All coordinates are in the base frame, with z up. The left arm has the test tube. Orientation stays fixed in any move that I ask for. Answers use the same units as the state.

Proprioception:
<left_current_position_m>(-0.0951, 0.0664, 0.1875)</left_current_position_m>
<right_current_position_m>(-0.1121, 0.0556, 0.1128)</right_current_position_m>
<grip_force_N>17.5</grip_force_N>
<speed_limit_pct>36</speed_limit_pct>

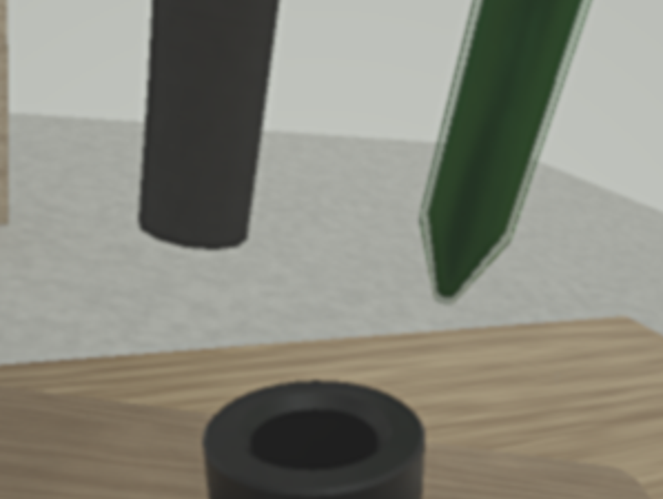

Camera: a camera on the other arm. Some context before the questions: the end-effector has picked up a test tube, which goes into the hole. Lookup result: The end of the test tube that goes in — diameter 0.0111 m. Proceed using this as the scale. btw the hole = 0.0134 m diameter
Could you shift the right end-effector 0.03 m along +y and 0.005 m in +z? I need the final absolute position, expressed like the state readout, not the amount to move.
(-0.1121, 0.0856, 0.1178)

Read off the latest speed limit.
36%
